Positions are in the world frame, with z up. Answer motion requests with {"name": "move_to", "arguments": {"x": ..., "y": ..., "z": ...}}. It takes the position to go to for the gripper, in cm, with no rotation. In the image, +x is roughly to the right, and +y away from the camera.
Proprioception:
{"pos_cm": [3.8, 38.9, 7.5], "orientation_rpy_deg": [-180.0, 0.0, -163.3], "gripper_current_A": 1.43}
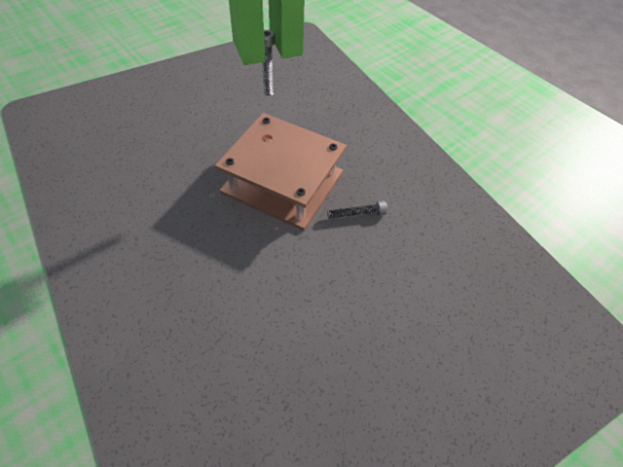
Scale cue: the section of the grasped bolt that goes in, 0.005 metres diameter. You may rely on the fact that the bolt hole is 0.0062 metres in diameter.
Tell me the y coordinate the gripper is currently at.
38.9
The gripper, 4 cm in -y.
{"name": "move_to", "arguments": {"x": 3.8, "y": 34.9, "z": 7.5}}
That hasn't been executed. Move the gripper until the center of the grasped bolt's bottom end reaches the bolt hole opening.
{"name": "move_to", "arguments": {"x": 3.6, "y": 38.6, "z": 4.7}}
